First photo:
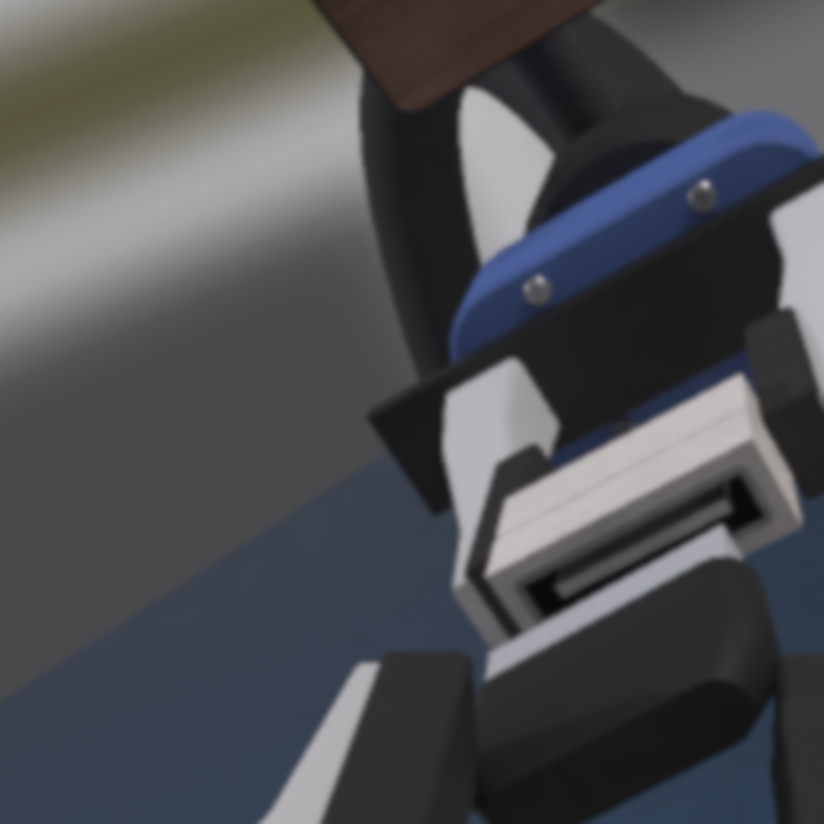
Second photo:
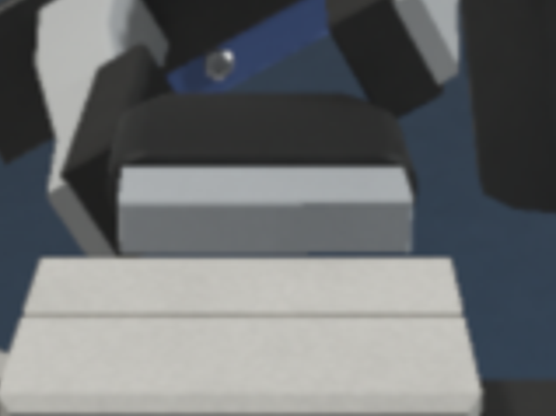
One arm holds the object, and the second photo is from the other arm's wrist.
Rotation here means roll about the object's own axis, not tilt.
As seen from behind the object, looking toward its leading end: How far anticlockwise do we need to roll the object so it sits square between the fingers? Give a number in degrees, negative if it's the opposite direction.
-30.7
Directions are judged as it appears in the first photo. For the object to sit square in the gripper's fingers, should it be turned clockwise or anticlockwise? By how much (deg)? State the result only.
clockwise, 30.7 degrees
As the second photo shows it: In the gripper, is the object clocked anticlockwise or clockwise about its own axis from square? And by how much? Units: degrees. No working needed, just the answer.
clockwise, 30.7 degrees
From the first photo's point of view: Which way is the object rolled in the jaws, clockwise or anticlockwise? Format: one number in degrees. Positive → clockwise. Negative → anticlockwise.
-30.7
